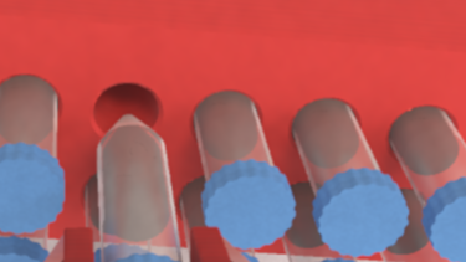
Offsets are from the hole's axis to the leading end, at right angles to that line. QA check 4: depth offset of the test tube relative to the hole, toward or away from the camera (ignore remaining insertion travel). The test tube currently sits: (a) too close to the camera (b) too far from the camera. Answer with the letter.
a
